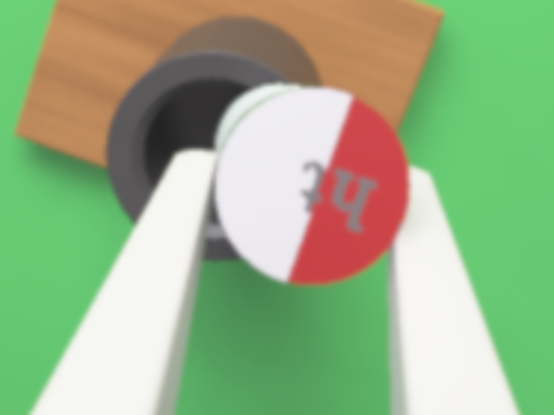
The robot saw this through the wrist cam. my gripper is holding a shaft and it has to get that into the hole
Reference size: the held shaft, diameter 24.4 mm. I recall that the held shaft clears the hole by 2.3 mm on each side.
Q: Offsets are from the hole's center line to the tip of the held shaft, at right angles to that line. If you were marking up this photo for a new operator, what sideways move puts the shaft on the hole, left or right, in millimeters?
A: Left, 12 mm
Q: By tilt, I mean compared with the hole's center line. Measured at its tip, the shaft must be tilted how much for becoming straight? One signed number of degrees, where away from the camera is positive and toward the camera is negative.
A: -13.4°
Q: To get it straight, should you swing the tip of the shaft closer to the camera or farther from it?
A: closer
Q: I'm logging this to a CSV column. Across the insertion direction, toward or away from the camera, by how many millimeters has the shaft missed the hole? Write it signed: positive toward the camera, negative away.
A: 7
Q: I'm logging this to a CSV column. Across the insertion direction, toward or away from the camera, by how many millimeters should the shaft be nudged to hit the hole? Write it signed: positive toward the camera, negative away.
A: -7
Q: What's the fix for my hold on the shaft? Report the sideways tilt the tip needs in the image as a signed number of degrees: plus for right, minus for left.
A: 3.0°
